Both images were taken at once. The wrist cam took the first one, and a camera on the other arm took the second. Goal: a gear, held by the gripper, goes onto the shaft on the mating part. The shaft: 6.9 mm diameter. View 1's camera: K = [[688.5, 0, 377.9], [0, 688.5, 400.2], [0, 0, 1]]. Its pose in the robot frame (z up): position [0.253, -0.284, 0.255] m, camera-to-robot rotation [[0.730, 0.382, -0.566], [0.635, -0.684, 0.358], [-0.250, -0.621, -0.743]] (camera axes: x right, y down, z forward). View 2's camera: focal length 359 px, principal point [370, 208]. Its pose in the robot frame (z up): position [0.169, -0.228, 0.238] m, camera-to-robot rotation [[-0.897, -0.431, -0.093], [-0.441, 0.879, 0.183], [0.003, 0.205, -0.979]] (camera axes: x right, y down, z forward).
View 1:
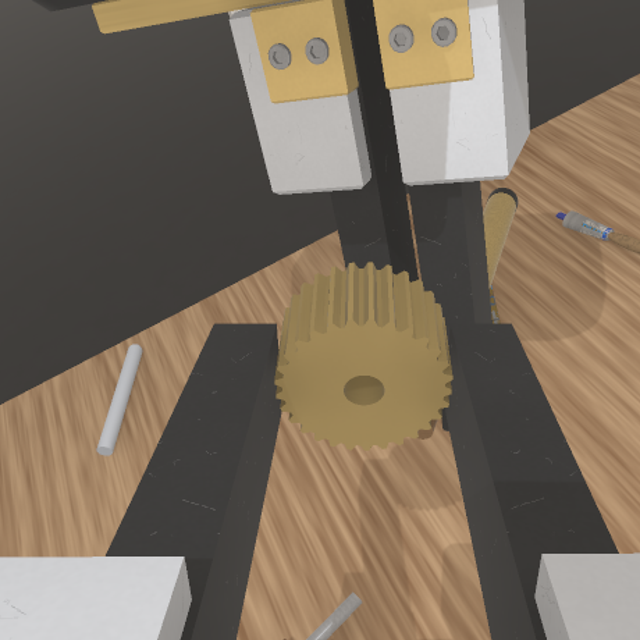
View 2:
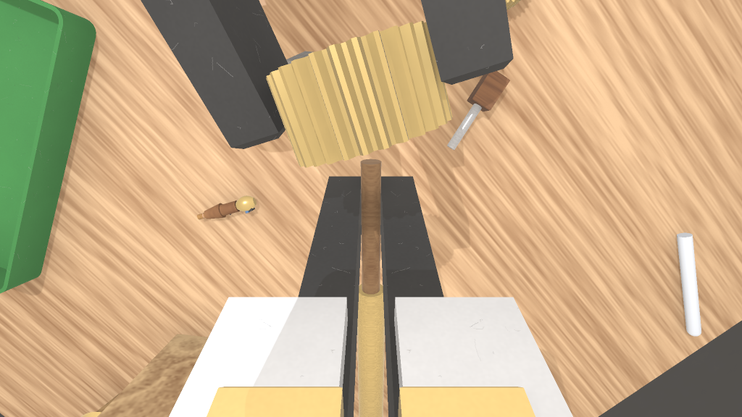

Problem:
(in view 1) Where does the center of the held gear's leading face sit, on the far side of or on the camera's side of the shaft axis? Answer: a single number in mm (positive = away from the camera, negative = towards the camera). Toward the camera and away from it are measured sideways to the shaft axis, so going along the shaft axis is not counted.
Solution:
-36.6

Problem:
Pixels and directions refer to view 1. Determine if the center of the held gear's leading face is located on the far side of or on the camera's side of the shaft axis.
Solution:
camera's side

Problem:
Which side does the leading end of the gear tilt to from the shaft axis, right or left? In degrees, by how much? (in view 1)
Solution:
17° left

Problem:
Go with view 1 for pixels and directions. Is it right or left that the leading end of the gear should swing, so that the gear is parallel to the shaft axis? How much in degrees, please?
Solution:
17° right

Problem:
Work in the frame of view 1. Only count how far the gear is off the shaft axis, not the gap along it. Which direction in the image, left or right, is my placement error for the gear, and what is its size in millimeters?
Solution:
Left, 20.2 mm

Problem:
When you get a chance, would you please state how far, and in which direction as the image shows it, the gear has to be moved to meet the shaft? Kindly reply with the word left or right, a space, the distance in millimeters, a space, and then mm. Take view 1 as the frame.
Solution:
right 20.2 mm
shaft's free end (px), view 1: [420, 429]
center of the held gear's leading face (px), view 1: [364, 331]
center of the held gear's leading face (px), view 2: [374, 139]
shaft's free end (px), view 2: [371, 161]
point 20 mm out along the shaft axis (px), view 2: [371, 99]
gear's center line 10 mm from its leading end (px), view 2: [359, 91]
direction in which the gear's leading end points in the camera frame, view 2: [0.30, 0.91, 0.30]
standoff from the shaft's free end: 16.1 mm
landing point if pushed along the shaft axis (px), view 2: [373, 211]
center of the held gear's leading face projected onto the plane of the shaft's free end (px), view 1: [386, 288]
